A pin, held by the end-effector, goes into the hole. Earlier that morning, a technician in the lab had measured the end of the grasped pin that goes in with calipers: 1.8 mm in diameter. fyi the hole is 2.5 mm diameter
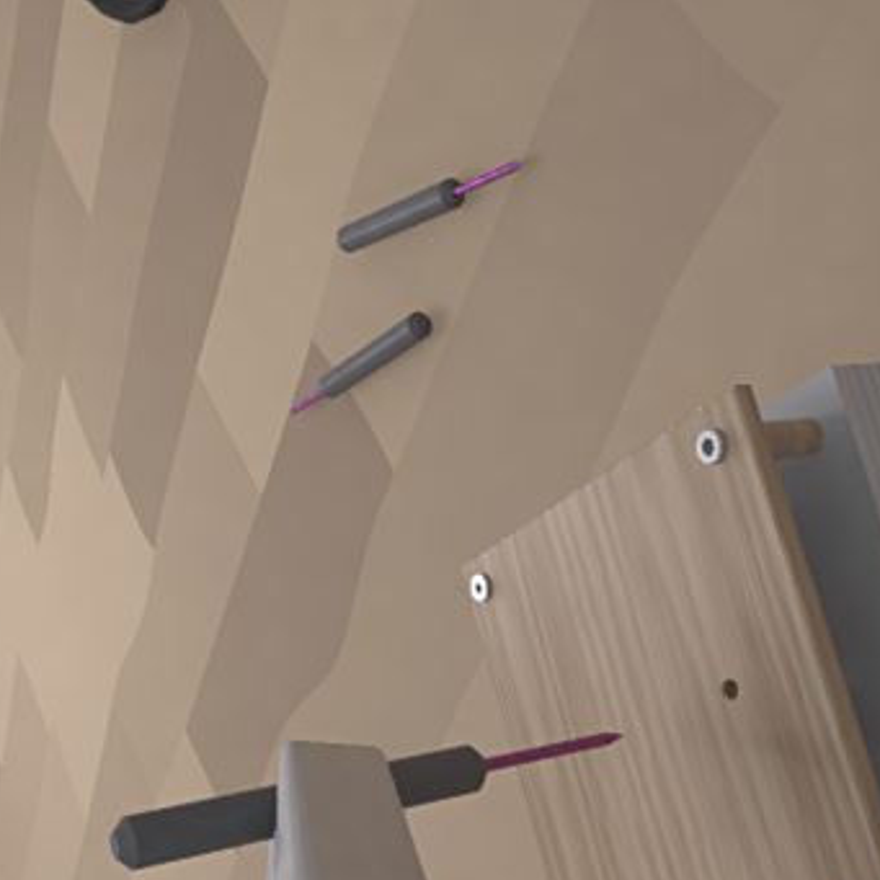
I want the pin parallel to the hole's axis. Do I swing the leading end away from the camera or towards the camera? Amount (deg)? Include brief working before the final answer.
If it were straight, the pin would be seen about 52° from end-on
It's seen about 52° from end-on
Its tail end leans 52 - 52 = 0°
So: 0°

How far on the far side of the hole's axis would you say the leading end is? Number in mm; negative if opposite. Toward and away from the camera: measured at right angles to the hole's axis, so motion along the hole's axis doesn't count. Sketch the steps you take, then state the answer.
Leading end at (623, 735), hole at (729, 690)
Gap along the axis ≈ 7.8 mm
Pushed straight in, it lands at (669, 725)
Its miss has a component of 67.2 px away from the camera
Scale that way ≈ 5.2 px/mm
Offset = 67.2 / 5.2 = 12.9 mm
So: 12.9
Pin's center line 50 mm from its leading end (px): (280, 810)
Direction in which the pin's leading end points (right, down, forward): [0.88, -0.15, 0.46]
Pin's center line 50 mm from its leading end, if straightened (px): (280, 810)
